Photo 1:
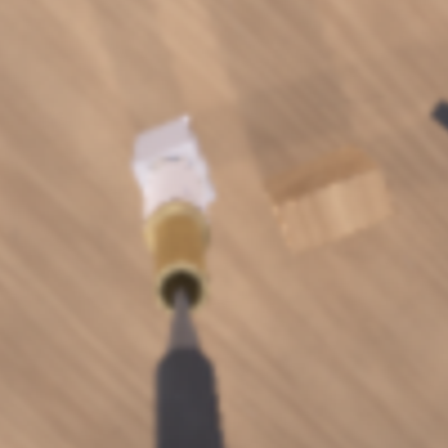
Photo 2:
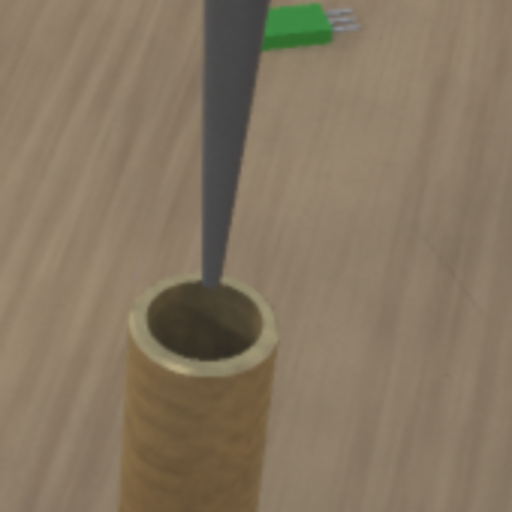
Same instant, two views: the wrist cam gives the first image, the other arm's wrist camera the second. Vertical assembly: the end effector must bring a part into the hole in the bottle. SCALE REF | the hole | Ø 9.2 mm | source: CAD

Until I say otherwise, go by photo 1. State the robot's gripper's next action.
It's lined up and straight, so slide it straight in.

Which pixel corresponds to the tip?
[180, 293]

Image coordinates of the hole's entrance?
[181, 290]

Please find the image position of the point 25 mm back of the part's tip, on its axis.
[182, 326]

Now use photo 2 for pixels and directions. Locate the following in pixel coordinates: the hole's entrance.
[204, 320]

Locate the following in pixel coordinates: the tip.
[211, 280]

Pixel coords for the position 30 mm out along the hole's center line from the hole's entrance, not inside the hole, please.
[233, 1]

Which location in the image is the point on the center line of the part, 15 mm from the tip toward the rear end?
[225, 126]

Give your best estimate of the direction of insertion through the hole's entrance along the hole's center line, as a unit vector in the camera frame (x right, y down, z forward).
[-0.09, 0.73, 0.68]

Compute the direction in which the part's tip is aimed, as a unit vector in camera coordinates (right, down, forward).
[-0.09, 0.73, 0.68]

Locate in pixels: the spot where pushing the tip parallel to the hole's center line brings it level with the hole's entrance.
[207, 316]

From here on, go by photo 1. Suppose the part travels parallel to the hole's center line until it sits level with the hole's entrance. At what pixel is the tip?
[180, 288]

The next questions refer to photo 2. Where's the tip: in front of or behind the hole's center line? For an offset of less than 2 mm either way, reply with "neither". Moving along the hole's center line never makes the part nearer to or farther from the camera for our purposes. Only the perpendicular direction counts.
neither
